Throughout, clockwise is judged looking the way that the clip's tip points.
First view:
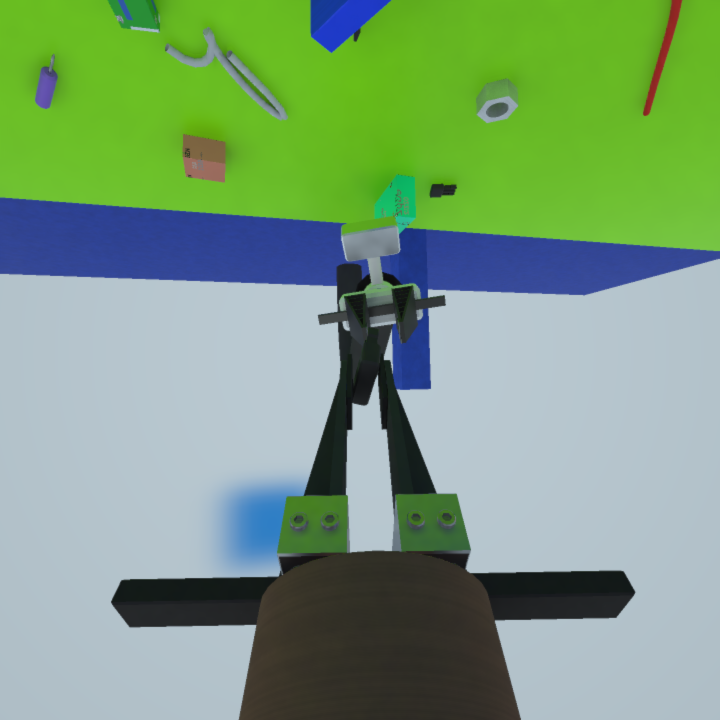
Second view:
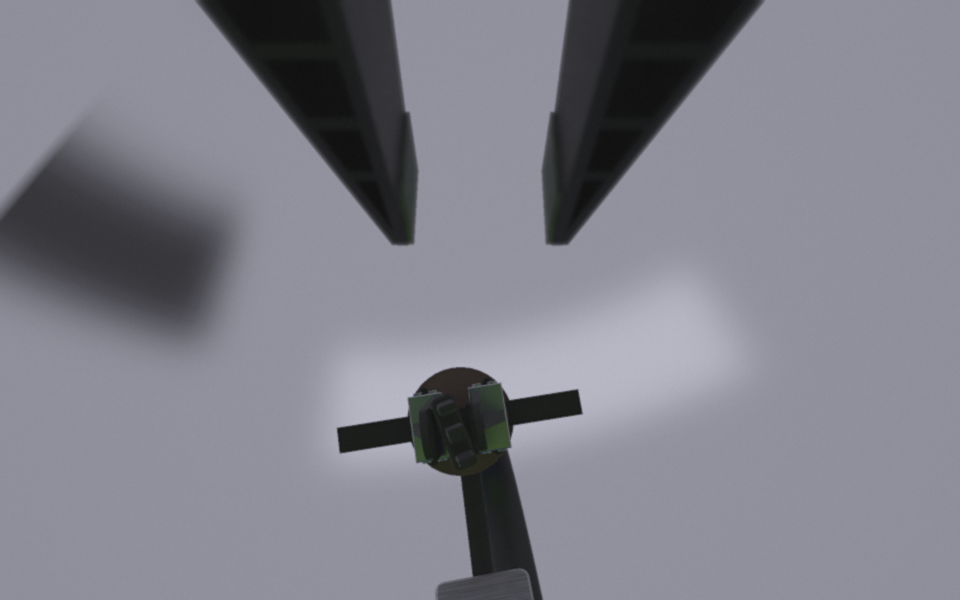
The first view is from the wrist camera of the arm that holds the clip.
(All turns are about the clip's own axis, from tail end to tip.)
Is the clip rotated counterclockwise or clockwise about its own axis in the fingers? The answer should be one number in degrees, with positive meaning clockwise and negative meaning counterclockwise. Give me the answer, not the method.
12.7

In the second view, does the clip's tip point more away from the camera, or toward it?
toward

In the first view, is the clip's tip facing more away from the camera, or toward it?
away

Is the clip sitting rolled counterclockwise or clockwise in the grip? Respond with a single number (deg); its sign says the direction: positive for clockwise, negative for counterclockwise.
12.7
